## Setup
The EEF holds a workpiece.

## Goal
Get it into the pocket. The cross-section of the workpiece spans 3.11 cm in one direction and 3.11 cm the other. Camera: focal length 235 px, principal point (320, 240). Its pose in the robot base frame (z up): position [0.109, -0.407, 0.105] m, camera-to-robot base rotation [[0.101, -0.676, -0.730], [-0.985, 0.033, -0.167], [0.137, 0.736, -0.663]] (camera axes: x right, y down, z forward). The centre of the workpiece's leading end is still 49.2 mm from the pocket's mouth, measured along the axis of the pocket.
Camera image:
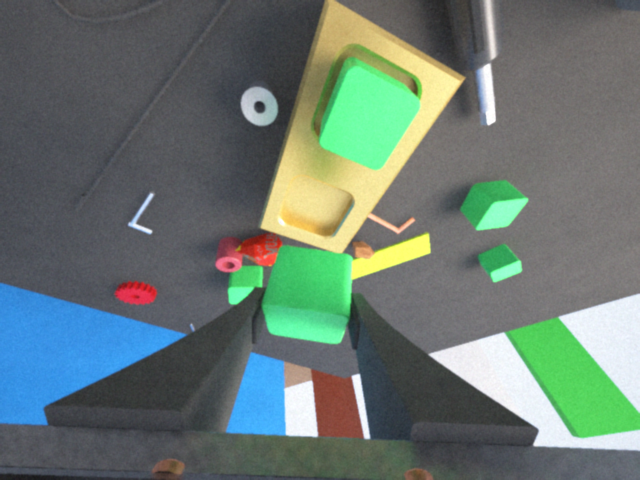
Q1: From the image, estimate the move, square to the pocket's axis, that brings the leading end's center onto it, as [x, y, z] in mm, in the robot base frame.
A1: [-3.4, 2.8, -0.4]
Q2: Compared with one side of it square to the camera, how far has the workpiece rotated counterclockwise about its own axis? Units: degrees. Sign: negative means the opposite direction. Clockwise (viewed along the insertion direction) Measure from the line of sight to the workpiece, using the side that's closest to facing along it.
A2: 3
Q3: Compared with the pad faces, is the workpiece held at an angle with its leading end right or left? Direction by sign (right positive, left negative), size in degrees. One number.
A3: 6
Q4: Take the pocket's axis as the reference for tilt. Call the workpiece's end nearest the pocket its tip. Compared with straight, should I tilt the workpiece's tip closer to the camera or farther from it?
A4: Farther from the camera.
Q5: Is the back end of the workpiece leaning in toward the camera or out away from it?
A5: away
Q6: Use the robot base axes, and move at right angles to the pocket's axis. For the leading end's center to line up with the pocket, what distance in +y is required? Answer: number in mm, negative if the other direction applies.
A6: 2.8
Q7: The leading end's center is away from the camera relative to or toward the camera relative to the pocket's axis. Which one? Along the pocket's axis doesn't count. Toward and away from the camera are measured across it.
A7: Toward
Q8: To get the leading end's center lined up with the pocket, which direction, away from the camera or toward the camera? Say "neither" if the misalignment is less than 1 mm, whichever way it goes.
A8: Away
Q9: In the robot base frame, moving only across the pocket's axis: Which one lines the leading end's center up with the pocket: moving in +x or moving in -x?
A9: -x
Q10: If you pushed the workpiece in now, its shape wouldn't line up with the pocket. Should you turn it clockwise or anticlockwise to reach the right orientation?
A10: Turn it clockwise.
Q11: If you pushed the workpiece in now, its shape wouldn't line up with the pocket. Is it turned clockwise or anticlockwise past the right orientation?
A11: It's turned anticlockwise past it.
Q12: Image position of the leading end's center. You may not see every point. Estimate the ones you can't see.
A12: (314, 269)
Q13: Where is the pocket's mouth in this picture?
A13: (314, 210)
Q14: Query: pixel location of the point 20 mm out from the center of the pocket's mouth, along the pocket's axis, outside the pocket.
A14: (312, 232)
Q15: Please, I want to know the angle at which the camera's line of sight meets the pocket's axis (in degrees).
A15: 37 degrees
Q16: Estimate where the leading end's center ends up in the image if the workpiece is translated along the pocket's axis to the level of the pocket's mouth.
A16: (320, 206)
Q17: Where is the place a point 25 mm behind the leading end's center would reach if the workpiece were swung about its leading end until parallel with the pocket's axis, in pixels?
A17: (309, 320)
